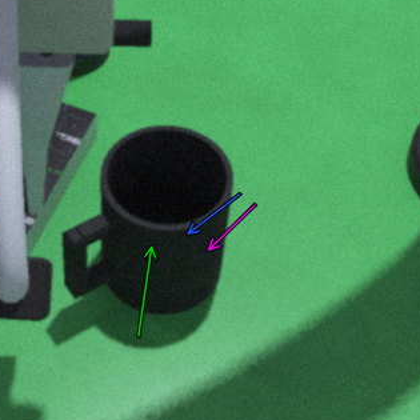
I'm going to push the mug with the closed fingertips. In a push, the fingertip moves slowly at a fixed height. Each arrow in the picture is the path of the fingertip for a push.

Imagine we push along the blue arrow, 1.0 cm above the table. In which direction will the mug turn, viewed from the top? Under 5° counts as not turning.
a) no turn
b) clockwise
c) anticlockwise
a
